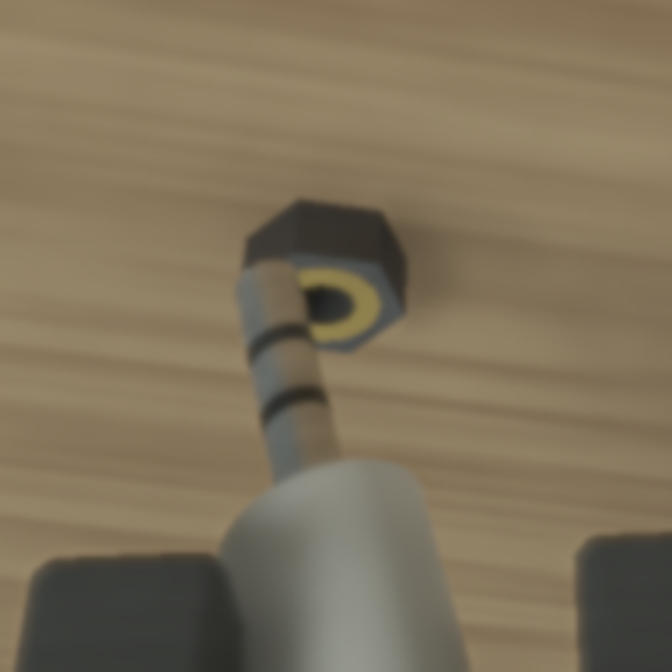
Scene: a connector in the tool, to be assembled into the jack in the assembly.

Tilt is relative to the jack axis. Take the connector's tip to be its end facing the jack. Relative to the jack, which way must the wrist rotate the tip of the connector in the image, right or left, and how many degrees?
Right, 17 degrees
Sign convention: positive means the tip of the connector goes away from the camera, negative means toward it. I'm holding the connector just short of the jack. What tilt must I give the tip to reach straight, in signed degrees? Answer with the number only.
-3
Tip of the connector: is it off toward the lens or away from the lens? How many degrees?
Away from the lens, 3°
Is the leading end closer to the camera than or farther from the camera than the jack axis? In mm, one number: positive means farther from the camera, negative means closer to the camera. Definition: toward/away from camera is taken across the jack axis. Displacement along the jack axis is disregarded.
-8.1
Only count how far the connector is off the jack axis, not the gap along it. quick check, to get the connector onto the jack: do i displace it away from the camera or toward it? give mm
away from the camera, 8.1 mm
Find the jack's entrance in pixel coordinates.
[322, 304]
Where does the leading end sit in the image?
[264, 275]
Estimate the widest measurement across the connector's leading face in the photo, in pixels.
47
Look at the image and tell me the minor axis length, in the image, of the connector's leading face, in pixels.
28
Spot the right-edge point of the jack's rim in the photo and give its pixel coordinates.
[356, 306]
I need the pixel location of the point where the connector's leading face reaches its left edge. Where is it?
[241, 280]
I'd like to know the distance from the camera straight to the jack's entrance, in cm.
12.2 cm
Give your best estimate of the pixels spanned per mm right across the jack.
17.1
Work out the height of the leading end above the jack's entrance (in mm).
3.9
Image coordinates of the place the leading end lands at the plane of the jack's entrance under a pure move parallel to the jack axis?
[271, 210]
